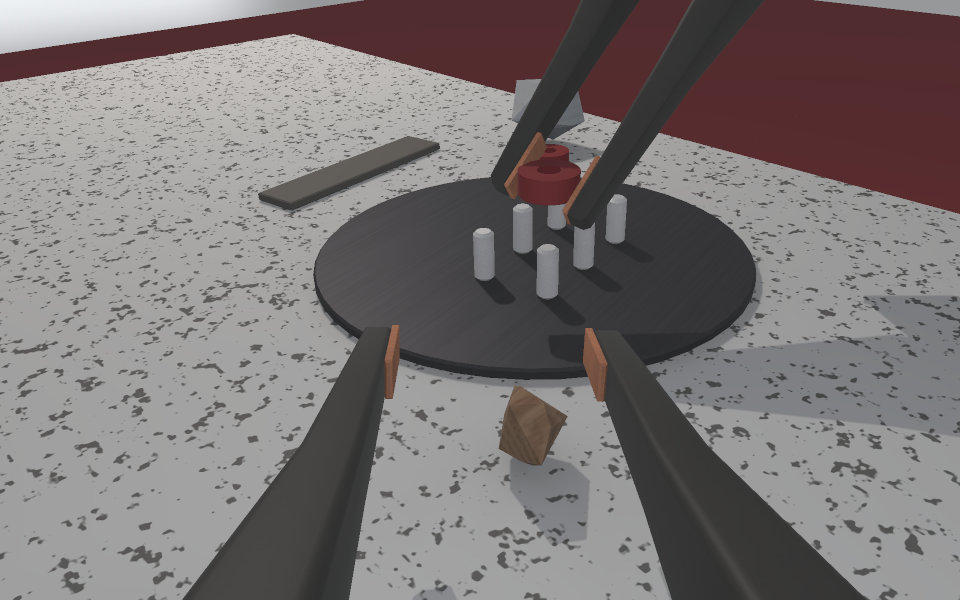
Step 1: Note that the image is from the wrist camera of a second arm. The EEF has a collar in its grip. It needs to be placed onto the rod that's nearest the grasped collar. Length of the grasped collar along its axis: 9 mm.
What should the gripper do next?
It's lined up and straight, so slide it straight on.

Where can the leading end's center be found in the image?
[548, 194]

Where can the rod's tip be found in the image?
[548, 247]

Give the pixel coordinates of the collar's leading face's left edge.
[517, 193]

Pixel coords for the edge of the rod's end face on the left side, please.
[540, 247]

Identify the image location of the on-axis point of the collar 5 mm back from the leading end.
[548, 180]

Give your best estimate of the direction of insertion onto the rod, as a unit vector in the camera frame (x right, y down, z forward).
[0.03, 0.88, 0.48]

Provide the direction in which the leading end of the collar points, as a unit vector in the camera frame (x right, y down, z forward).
[0.03, 0.88, 0.48]

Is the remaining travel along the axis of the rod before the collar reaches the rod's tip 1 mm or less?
No

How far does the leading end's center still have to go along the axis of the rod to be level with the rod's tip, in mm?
20 mm

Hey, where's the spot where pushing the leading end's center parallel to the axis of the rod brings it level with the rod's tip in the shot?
[547, 247]
